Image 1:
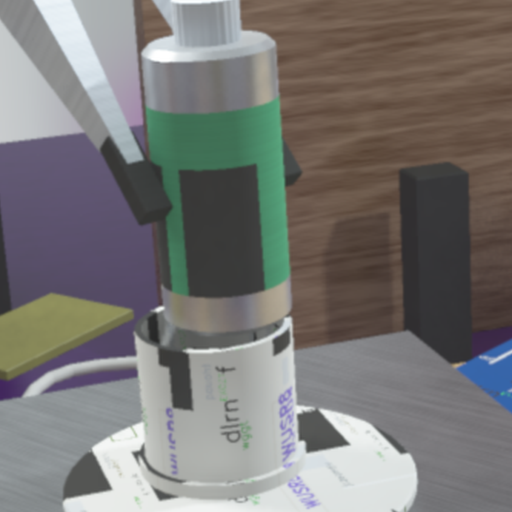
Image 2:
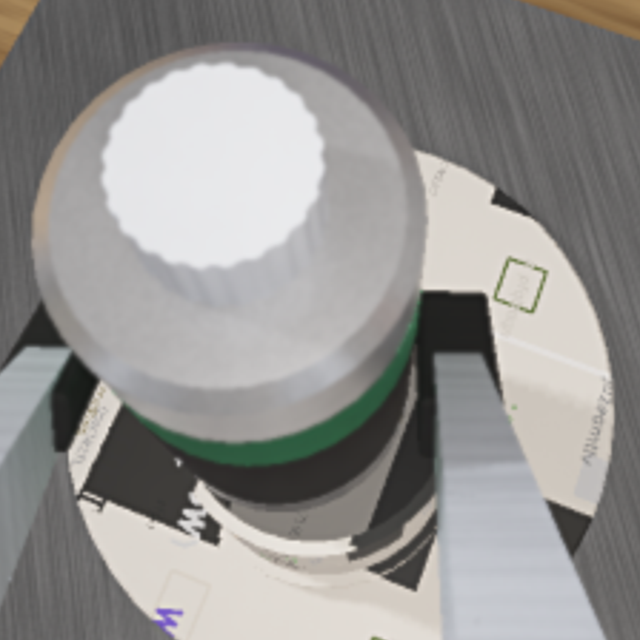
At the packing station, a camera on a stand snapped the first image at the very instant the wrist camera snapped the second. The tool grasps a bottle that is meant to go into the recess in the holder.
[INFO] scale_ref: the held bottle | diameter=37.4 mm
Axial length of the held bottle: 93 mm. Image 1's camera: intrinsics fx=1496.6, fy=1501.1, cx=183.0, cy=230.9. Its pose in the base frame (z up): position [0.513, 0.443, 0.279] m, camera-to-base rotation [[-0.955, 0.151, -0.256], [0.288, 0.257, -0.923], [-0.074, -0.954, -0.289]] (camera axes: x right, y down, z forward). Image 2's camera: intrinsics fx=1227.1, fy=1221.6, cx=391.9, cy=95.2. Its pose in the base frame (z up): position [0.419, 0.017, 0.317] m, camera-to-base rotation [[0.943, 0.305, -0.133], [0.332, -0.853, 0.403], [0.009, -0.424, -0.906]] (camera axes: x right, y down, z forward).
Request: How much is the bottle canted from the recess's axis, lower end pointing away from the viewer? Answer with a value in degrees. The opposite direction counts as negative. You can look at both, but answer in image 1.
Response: 0
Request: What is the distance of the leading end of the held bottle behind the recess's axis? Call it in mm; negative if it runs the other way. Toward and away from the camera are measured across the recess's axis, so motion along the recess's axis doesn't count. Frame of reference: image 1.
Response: 1.5
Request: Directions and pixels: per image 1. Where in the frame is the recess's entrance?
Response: (212, 323)
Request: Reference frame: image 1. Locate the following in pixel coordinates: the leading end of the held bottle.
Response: (228, 315)
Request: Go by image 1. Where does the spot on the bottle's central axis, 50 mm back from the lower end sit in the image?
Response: (215, 149)
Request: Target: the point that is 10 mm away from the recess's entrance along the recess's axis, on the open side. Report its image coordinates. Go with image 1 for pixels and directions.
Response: (210, 290)
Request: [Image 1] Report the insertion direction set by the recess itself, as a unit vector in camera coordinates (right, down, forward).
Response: [0.07, 0.95, 0.29]
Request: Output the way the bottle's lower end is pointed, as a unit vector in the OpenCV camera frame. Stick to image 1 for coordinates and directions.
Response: [0.08, 0.95, 0.29]
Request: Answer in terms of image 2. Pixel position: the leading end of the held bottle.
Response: (286, 386)
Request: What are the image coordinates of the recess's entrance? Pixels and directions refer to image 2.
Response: (316, 398)
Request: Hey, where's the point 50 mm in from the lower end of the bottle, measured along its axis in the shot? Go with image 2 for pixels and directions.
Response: (257, 298)
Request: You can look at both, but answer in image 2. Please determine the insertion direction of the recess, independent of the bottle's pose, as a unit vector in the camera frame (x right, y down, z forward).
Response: [-0.01, 0.42, 0.91]
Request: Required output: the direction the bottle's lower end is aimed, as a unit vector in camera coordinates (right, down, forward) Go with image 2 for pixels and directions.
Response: [-0.01, 0.42, 0.91]
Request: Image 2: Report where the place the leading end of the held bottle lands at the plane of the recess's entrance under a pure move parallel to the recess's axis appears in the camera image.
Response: (286, 388)
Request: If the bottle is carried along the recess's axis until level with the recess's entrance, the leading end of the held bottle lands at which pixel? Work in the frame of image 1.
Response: (228, 320)
